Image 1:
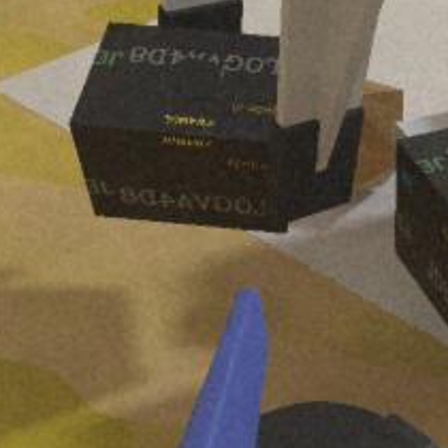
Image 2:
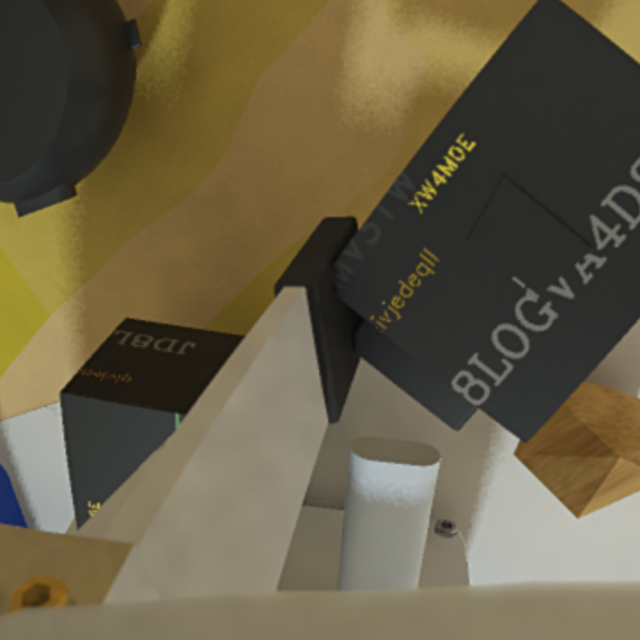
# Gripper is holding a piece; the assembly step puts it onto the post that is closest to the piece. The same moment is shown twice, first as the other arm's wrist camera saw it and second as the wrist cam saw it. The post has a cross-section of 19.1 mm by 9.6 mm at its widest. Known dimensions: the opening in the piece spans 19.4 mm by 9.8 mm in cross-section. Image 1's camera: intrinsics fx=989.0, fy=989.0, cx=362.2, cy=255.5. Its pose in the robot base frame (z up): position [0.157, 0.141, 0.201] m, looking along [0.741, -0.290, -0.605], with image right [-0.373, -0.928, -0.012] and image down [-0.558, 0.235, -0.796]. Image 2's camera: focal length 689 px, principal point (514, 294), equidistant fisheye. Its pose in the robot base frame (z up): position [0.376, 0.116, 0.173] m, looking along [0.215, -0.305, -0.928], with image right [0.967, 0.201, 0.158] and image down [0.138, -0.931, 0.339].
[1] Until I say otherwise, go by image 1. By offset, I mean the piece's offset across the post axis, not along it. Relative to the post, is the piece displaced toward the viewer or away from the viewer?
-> Toward the viewer
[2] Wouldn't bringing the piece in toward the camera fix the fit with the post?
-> No
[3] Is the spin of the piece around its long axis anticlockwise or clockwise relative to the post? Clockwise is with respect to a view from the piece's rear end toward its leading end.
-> Clockwise
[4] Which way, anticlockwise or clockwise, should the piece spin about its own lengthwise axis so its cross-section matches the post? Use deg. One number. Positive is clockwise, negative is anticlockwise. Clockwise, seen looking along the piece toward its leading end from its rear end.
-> -15
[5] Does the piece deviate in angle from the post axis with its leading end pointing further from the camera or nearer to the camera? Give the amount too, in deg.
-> 21° nearer
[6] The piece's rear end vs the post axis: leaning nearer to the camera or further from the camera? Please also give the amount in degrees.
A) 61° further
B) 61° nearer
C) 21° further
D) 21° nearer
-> C
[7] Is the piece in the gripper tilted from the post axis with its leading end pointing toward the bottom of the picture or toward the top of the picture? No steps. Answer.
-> Down
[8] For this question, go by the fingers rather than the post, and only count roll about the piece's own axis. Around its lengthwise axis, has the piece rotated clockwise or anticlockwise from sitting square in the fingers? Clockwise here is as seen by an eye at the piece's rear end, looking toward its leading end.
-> Clockwise
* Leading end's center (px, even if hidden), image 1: (333, 140)
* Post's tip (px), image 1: (403, 146)
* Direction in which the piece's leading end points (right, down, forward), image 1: [0.99, 0.09, -0.04]
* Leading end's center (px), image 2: (410, 373)
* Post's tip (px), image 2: (395, 451)
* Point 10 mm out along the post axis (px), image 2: (402, 410)
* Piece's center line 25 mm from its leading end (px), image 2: (492, 272)
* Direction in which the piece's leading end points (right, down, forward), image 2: [-0.62, 0.74, 0.24]
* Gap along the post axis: 22 mm
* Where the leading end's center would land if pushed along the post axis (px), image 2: (395, 470)
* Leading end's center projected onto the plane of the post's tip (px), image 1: (404, 125)
